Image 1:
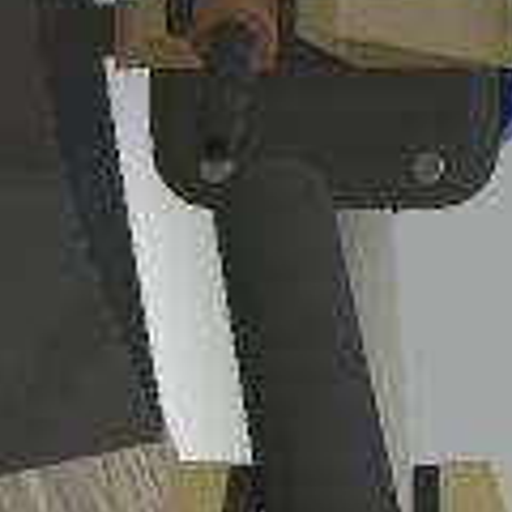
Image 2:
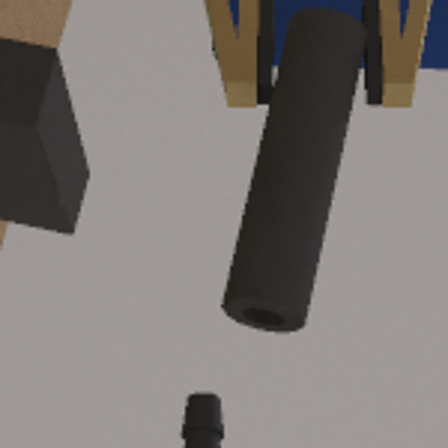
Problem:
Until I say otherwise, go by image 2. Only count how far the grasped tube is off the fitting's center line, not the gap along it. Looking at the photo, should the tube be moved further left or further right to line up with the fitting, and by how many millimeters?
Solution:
Further left, 7 mm
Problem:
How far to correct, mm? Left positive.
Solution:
7 mm
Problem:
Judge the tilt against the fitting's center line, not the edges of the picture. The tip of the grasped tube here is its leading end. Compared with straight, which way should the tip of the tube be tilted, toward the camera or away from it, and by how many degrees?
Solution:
Toward the camera, 10°
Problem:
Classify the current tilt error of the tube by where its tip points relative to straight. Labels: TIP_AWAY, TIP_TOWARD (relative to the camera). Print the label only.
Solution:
TIP_AWAY
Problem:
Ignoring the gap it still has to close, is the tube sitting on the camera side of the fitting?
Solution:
No
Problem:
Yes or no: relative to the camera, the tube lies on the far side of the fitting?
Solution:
Yes
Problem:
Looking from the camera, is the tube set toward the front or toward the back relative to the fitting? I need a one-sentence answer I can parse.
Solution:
It is set toward the back.
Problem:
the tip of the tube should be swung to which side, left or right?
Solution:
right
